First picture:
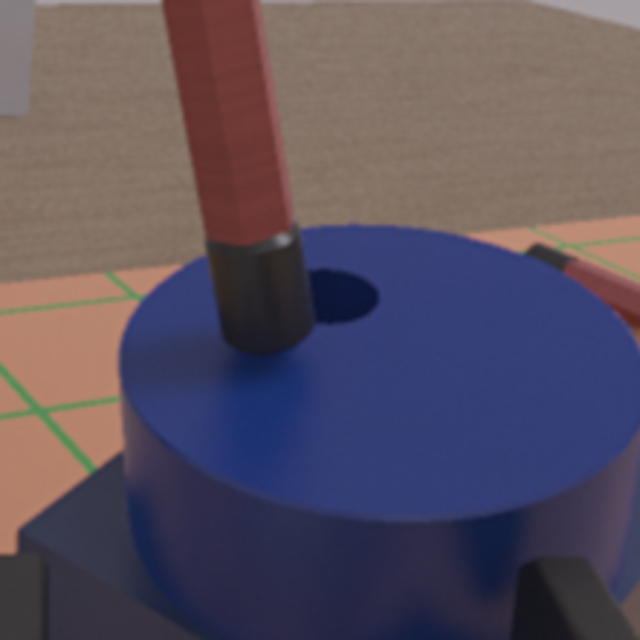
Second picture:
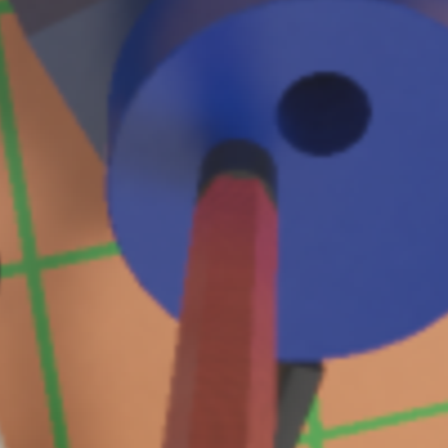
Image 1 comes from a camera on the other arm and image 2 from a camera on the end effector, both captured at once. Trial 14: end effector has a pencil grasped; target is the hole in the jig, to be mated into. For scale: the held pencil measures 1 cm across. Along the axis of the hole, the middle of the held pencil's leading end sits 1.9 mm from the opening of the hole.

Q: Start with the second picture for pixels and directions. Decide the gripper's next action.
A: Tilt the pencil's tail end 4 degrees right and 9 degrees to the far side, pivoting on its leading end. Shift the pencil 11.8 mm right and 5.2 mm to the near side. Then push it straight in.
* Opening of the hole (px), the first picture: (325,295)
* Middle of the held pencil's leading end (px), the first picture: (269,336)
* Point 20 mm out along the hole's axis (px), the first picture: (327,137)
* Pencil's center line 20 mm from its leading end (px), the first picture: (239,165)
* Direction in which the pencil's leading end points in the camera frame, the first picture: [0.21, 0.91, 0.36]
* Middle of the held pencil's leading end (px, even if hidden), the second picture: (238,172)
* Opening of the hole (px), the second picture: (323,114)
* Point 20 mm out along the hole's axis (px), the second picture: (341,193)
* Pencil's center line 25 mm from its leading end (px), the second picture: (232,251)
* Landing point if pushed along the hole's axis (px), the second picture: (237,165)
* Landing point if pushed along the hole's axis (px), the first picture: (269,351)
